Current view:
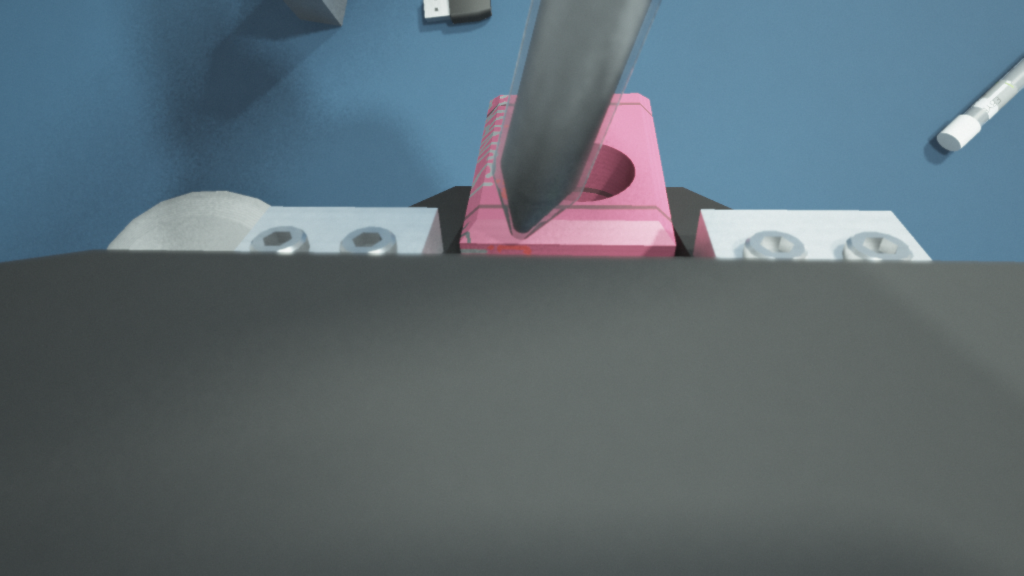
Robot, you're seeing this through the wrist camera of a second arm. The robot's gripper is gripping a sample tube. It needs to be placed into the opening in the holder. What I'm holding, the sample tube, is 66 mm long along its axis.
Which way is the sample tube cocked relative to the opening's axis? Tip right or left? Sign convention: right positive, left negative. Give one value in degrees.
-15
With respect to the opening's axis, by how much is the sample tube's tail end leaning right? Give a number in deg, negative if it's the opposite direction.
15
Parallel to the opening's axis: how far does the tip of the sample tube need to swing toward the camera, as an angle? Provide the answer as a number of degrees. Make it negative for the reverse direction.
8
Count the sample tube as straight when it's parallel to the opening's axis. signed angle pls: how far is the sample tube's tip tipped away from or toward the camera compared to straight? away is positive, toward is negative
+8°
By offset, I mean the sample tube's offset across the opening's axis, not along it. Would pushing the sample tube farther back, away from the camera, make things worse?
No
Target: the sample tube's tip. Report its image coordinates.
(519, 231)
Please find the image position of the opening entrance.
(581, 169)
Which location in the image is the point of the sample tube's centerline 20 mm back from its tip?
(574, 62)
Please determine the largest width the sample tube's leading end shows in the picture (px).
21 px
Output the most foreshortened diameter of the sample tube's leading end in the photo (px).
15 px
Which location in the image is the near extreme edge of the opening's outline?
(583, 201)
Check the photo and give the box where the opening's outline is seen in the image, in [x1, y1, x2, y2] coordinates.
[528, 142, 635, 201]
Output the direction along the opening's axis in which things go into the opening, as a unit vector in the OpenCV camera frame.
[0.05, 0.72, 0.70]
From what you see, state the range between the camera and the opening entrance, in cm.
7.2 cm
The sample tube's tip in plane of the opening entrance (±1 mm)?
Yes
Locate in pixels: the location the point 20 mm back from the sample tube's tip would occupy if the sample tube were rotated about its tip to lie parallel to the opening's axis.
(509, 38)
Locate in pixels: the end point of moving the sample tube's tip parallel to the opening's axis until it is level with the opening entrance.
(520, 235)
